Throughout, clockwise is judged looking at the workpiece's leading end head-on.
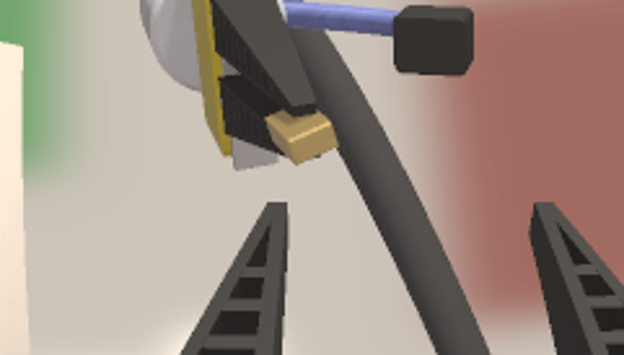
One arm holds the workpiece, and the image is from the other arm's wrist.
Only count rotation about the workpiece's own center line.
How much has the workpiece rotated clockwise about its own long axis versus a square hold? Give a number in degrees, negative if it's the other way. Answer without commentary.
-14
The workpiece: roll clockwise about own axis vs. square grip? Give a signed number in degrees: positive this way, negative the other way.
-14
